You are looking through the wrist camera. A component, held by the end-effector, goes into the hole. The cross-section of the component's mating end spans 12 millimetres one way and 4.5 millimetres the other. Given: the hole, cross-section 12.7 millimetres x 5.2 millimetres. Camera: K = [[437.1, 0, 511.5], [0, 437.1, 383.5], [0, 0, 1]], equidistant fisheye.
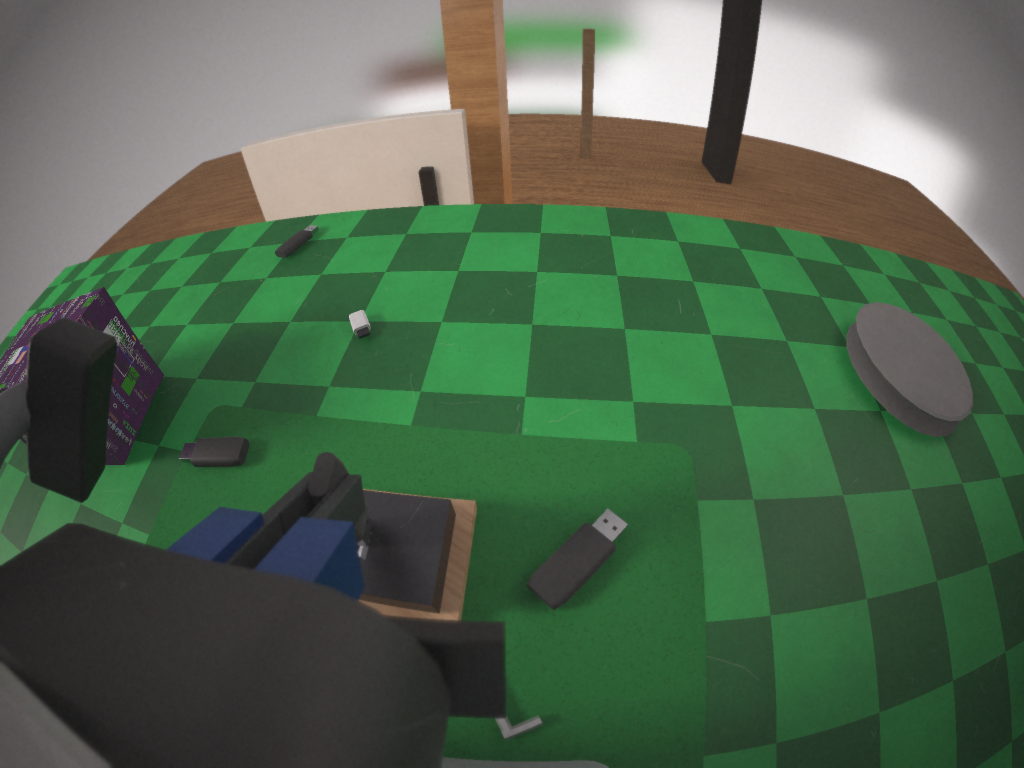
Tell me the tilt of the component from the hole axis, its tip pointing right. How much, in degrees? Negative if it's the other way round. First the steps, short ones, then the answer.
Tip at [365, 532]
50 mm back along its center line: [321, 473]
If it were straight, that would be at [316, 473]
The difference has a component of 5.5 px right
At about 2.72 px/mm, that's 5.5 / 2.72 = 2.0 mm
Its top leans asin(2.0 / 50) = 2° that way, so its tip points left
Answer: -2
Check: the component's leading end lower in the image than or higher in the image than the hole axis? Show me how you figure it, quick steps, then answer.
Tip at [365, 532], hole at [362, 545]
Gap along the axis ≈ 1.3 mm
Pushed straight in, it lands at [366, 533]
Its miss has a component of 11.4 px up in the image
Scale that way ≈ 2.25 px/mm
Offset = 11.4 / 2.25 = 5.1 mm
Answer: higher
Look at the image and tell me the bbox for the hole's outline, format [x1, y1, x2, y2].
[353, 530, 372, 560]
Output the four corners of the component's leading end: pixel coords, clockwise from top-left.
[362, 519], [372, 520], [368, 546], [358, 545]
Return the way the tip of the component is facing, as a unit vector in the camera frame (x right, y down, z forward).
[0.00, 0.65, 0.76]
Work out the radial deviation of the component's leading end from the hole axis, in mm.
5.1 mm
